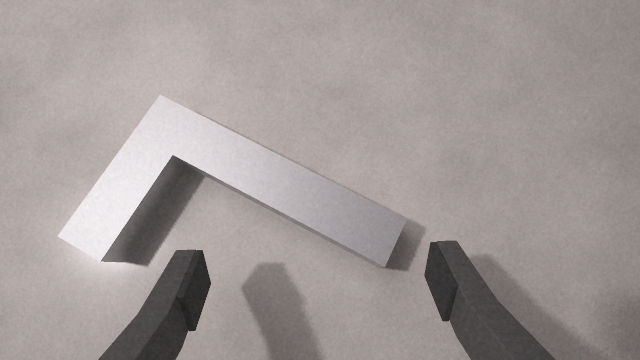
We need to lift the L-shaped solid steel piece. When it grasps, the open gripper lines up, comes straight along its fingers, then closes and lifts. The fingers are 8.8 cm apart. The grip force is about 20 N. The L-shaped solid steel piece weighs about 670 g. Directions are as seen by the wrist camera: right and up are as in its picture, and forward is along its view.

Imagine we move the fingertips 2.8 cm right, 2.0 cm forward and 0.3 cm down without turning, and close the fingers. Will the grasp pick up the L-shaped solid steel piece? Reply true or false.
false

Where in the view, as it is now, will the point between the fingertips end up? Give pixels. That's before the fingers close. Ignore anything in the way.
(379, 258)

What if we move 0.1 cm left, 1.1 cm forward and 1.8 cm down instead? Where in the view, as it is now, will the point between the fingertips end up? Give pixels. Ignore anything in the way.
(314, 298)

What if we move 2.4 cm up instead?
(317, 202)

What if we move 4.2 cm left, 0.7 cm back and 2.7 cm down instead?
(205, 339)

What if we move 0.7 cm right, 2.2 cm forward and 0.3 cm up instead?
(334, 244)
